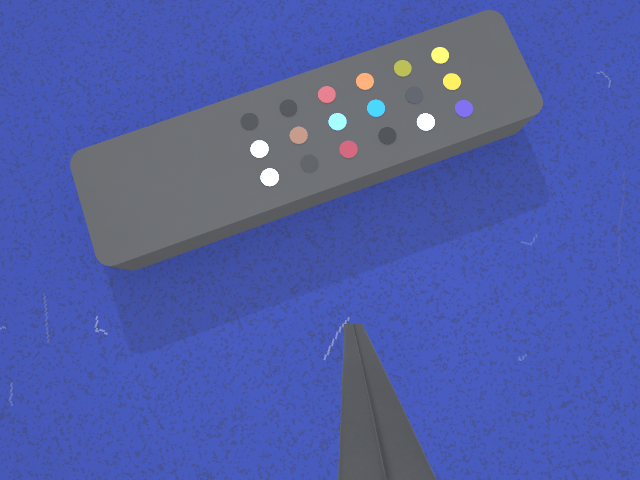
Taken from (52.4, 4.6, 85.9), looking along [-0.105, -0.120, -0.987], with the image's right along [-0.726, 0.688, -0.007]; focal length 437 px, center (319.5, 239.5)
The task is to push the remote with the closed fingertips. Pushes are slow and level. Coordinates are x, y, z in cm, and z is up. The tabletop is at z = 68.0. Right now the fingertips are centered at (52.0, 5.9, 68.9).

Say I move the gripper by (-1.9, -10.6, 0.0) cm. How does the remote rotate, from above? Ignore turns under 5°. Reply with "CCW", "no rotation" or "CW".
CW

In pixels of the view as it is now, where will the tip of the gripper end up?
(207, 109)
